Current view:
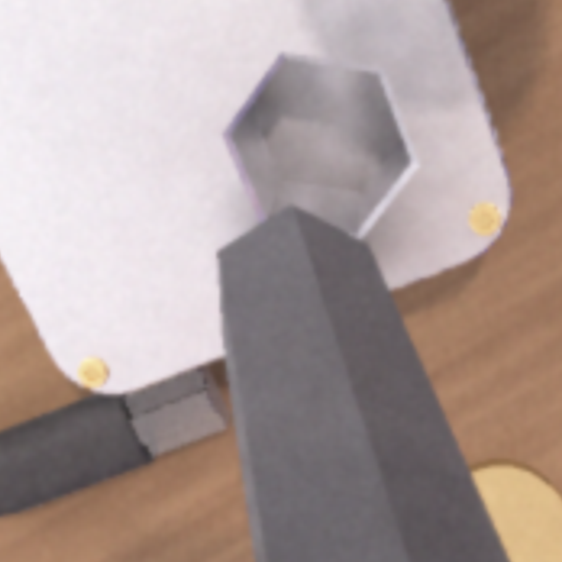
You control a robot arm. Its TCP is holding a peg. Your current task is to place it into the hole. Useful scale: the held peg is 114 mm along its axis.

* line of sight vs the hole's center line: 11 degrees
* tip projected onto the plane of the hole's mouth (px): (300, 267)
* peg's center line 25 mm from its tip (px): (311, 350)
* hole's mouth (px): (320, 149)
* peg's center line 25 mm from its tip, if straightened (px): (282, 342)
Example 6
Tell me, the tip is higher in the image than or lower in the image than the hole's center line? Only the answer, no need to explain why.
lower
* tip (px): (294, 290)
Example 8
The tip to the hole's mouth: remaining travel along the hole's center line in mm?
Unclear when looking along the axis: probably 0 to 17 mm. A side view would help.
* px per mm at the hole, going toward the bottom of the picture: 6.9
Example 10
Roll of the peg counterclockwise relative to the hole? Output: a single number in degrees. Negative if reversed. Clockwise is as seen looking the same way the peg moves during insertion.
-21
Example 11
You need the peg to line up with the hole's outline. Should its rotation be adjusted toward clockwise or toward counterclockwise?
It should be adjusted toward counterclockwise.
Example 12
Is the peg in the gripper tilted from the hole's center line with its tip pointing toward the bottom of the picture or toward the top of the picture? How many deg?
up, 3 degrees
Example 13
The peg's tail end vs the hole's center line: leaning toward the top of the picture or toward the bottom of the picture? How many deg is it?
down, 3 degrees
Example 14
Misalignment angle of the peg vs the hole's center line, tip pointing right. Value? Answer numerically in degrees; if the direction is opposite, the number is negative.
-9
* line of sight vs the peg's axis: 19 degrees
